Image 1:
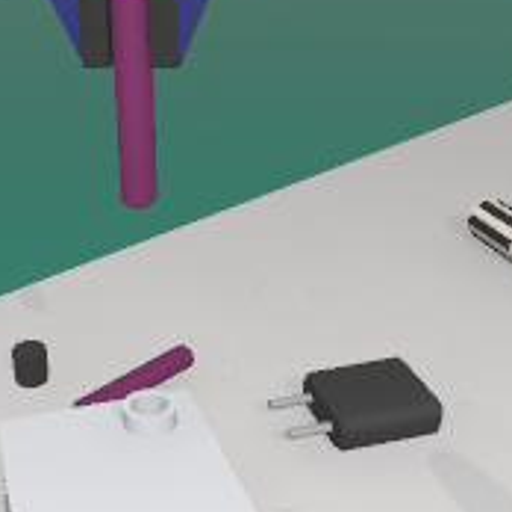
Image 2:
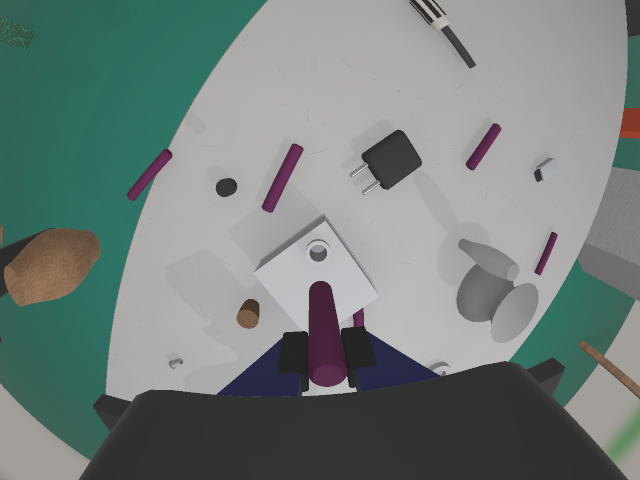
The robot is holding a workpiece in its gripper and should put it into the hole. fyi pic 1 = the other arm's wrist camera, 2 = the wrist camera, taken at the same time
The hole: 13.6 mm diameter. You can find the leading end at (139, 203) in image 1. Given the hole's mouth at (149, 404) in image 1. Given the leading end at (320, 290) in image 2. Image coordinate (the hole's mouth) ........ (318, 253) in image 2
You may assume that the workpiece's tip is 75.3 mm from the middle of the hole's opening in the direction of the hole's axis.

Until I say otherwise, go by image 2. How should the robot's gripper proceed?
It's lined up and straight, so slide it straight in.

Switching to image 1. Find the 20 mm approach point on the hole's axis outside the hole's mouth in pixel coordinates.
(147, 356)

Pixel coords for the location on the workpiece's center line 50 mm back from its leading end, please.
(132, 35)

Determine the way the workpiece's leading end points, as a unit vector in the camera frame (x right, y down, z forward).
[0.08, 0.87, 0.49]

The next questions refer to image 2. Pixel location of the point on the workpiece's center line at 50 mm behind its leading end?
(325, 348)

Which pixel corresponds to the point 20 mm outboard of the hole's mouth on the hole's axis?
(319, 260)

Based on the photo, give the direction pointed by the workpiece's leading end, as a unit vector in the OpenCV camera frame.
[-0.03, -0.21, 0.98]

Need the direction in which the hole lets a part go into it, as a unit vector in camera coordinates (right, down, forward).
[-0.03, -0.21, 0.98]

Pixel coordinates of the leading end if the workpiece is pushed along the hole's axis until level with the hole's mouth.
(317, 252)

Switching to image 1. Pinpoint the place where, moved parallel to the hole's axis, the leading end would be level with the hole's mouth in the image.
(148, 403)
